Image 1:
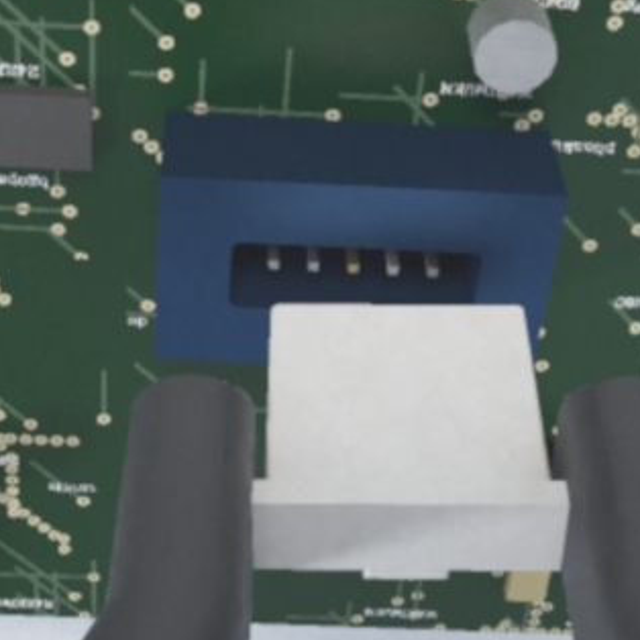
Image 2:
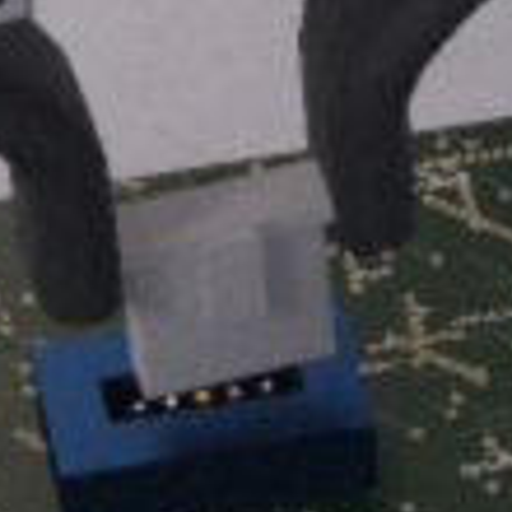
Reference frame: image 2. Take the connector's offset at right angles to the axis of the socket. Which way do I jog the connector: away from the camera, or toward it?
away

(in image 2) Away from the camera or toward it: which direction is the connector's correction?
Away from the camera.

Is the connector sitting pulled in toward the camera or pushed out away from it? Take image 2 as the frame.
Pulled in toward the camera, 1 mm.

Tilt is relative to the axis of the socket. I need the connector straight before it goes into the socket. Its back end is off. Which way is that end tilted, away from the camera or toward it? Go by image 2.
Toward the camera.

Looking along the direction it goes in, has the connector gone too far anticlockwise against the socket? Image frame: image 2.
Yes

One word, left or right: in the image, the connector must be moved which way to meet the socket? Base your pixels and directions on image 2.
left

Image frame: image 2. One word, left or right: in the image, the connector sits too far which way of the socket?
right

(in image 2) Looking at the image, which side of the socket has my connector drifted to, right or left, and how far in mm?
Right, 3 mm
